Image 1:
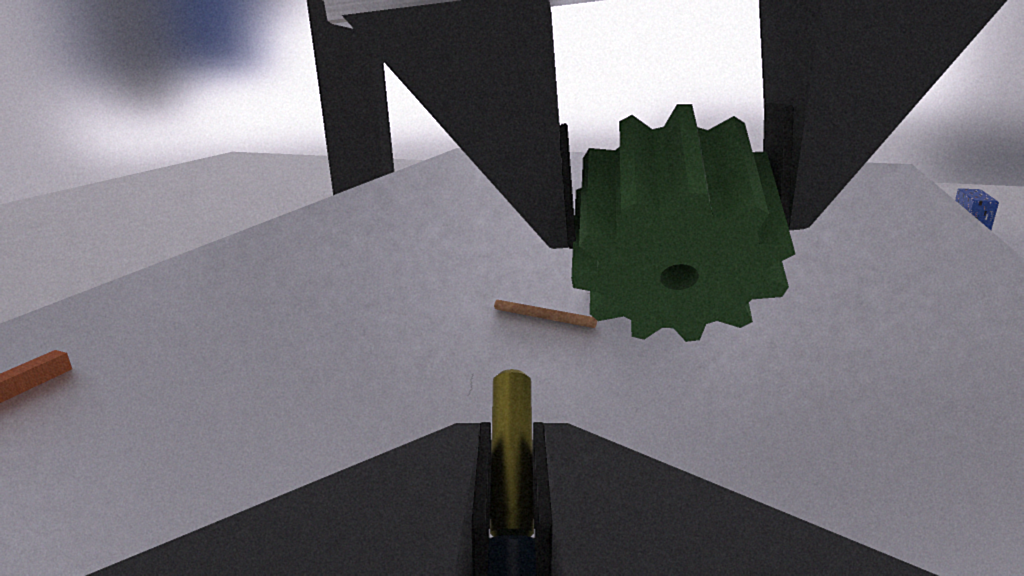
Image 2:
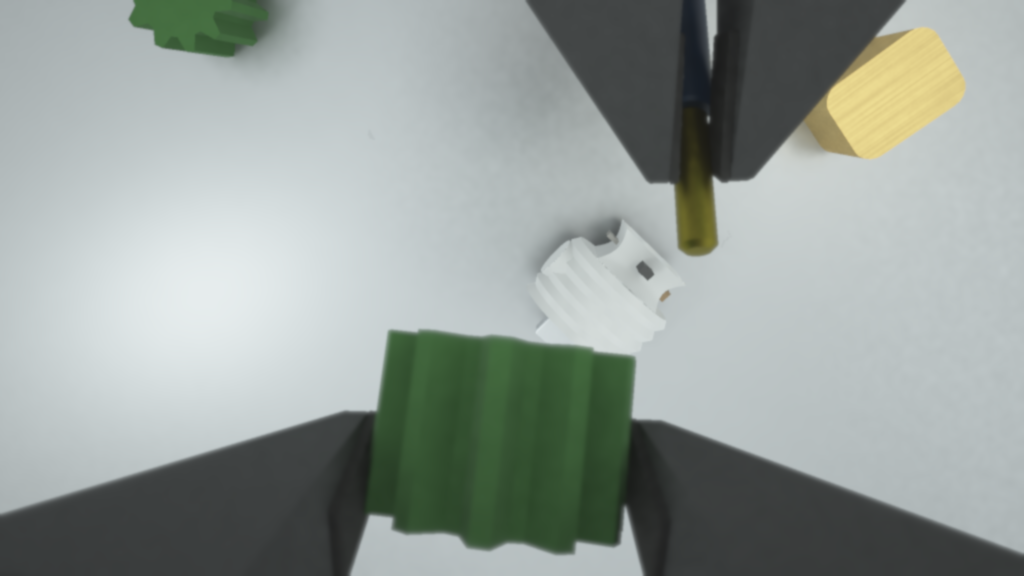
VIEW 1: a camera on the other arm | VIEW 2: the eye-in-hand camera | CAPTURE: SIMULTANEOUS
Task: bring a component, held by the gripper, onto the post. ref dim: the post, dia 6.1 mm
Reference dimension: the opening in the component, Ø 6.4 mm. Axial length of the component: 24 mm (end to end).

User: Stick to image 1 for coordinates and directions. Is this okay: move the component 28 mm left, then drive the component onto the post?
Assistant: No. Swing the component's back end 4.4° left and 9.2° to the near side, pivoting on its leading end. Then make that move, and guide it straight on.
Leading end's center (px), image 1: (679, 277)
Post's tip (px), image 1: (511, 374)
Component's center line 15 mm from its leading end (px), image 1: (672, 217)
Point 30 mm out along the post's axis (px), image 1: (511, 227)
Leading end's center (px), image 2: (512, 346)
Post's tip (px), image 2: (698, 251)
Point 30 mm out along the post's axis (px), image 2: (712, 451)
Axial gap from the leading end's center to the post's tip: 16 mm
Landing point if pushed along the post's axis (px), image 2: (515, 245)
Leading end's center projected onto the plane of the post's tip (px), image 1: (694, 363)
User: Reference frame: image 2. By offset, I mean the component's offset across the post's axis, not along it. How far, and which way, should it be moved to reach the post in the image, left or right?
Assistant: 28 mm right
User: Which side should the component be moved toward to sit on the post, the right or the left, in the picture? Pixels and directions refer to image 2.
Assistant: right
